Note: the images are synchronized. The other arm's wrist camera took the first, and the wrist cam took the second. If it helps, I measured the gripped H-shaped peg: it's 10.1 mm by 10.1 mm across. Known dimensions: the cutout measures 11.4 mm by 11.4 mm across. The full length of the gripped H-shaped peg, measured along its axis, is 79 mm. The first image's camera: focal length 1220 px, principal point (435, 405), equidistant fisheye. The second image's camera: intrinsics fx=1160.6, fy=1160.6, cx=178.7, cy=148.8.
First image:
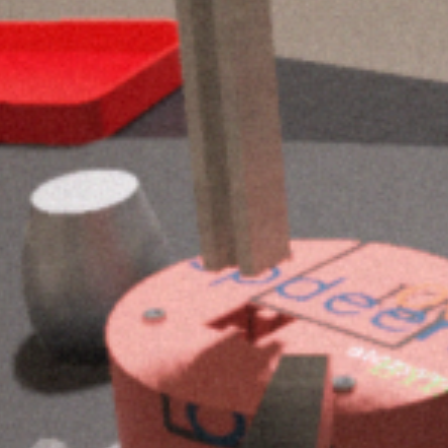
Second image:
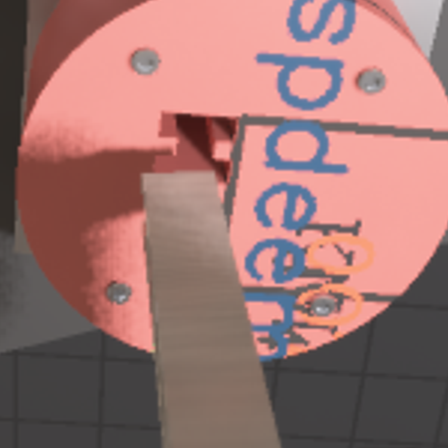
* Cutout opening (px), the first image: (250, 321)
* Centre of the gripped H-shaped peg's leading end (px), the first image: (247, 266)
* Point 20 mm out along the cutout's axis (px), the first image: (245, 206)
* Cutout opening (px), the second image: (195, 149)
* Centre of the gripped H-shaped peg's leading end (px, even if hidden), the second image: (177, 203)
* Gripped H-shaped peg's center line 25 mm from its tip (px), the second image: (192, 295)
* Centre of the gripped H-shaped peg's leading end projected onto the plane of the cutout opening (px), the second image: (173, 163)
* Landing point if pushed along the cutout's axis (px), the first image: (250, 331)
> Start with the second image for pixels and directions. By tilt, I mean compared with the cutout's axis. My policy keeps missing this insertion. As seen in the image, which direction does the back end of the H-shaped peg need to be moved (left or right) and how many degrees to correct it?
Left, 2 degrees
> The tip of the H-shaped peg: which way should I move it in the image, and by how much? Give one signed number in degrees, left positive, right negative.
-2°
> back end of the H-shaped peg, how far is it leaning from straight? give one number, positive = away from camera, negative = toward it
-5°
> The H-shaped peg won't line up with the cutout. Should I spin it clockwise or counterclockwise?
Spin it 6° clockwise.
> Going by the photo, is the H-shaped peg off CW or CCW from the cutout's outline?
It's off 6° CCW.
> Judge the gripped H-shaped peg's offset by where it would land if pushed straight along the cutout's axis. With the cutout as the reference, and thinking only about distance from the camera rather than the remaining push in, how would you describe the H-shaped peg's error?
Further from the camera than the target
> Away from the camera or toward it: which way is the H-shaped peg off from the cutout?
away
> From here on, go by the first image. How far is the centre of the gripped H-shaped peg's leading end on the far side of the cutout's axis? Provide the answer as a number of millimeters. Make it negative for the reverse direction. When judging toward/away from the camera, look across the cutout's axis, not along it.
-3.9
